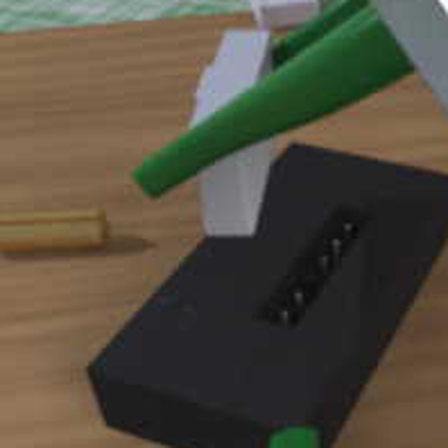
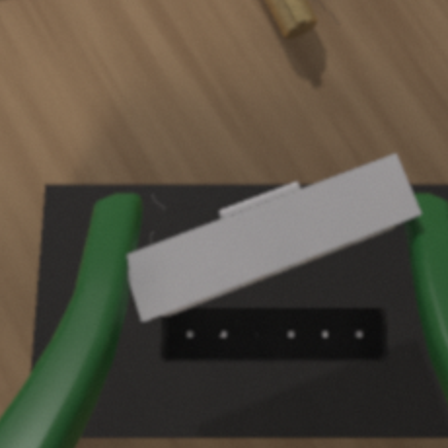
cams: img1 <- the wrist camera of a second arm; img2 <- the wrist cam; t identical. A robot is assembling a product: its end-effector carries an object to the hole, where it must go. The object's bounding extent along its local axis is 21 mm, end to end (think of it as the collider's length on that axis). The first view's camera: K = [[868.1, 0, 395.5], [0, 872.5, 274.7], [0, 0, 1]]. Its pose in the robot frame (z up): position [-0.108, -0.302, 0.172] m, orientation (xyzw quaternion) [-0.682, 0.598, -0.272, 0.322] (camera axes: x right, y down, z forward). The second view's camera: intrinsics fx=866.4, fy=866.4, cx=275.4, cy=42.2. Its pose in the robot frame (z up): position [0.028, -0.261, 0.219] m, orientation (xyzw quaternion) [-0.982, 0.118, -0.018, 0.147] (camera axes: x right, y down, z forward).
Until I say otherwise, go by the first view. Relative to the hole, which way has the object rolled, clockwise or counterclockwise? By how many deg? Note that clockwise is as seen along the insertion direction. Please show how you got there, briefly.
Across its leading end, its midline runs from (224, 175) to (267, 175)
Matched to the hole, that would run from (227, 171) to (265, 179)
So it's rolled about 20° counterclockwise
Answer: 20° counterclockwise

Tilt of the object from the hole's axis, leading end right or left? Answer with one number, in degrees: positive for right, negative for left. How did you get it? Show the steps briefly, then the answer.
Leading end at (246, 175)
20 mm back along its center line: (232, 83)
If it were straight, that would be at (232, 83)
The difference has a component of 0.0 px left
At about 5.56 px/mm, that's 0.0 / 5.56 = 0.0 mm
Its back end leans asin(0.0 / 20) = 0° that way
Answer: 0

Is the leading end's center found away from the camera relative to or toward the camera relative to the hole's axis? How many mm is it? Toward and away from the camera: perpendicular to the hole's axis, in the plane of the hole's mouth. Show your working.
Leading end at (246, 175), hole at (317, 261)
Gap along the axis ≈ 17.9 mm
Pushed straight in, it lands at (256, 247)
Its miss has a component of 21.4 px away from the camera
Scale that way ≈ 3.0 px/mm
Offset = 21.4 / 3.0 = 7.1 mm
Answer: 7.1 mm away

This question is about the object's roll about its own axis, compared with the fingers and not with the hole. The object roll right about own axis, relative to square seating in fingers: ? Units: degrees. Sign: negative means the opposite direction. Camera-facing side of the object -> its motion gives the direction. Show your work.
Across its leading end, its midline runs from (224, 175) to (267, 175)
Square in the fingers, that would run from (227, 171) to (265, 179)
So it's rolled about 20° right
Answer: 20

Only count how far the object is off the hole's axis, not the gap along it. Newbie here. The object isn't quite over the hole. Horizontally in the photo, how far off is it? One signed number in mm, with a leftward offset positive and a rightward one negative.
+12.1 mm

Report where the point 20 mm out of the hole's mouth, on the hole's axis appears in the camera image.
(309, 180)

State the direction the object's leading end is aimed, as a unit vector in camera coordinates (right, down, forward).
[0.01, 0.76, 0.65]

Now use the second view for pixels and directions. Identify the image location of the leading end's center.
(273, 245)

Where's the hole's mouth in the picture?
(274, 334)

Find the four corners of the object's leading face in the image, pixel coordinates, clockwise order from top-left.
(148, 263), (375, 178), (395, 227), (165, 316)

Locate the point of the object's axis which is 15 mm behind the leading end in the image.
(272, 238)

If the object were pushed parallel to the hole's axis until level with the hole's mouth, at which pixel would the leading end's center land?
(273, 252)
